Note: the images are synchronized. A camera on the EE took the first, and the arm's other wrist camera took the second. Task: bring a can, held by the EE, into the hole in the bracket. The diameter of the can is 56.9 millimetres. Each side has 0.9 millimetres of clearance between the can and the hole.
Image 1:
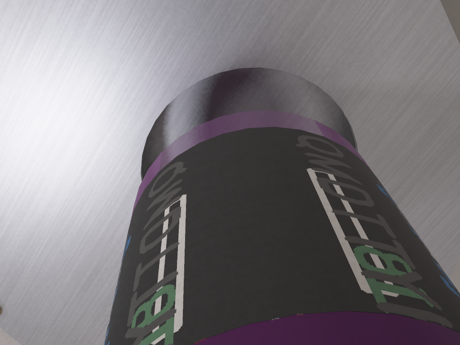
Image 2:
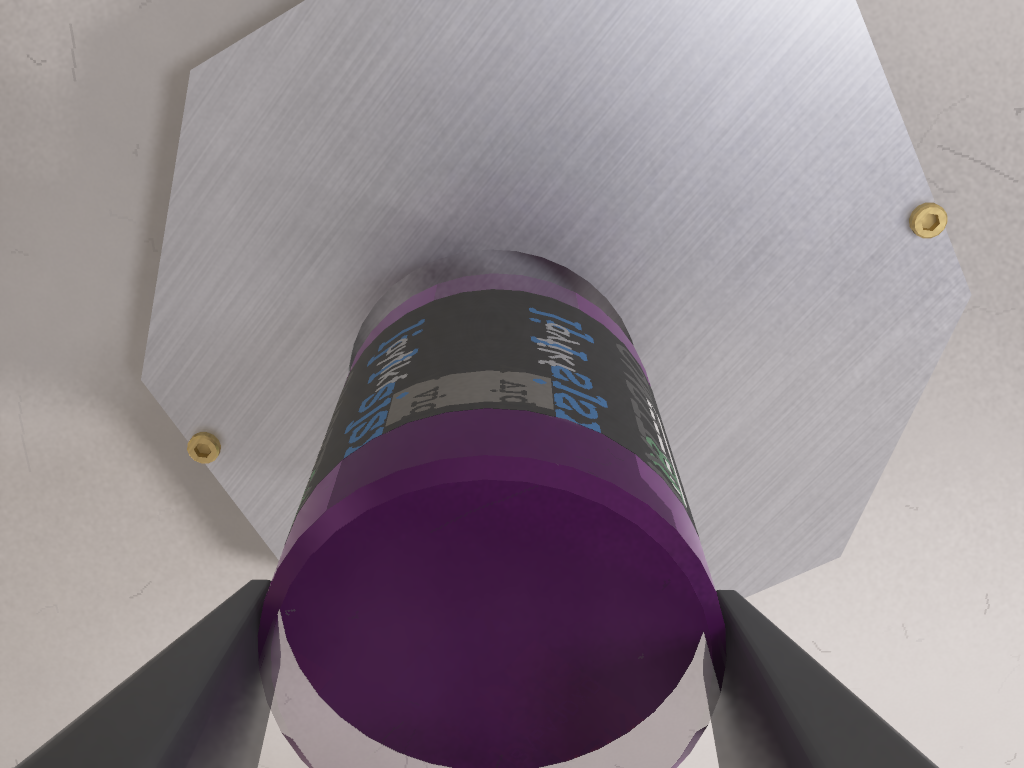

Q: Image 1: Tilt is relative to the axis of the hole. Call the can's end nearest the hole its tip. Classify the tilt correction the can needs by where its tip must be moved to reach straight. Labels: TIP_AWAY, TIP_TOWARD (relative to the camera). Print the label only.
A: TIP_AWAY
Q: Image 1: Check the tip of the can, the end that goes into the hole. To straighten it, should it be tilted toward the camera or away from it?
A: Away from it
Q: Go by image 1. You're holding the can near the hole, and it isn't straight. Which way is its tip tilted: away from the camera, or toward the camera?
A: toward
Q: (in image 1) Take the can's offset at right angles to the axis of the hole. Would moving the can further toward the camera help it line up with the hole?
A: Yes
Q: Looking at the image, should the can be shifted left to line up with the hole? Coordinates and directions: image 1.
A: No
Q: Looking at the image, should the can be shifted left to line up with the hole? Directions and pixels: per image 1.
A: No
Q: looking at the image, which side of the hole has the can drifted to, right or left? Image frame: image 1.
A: left
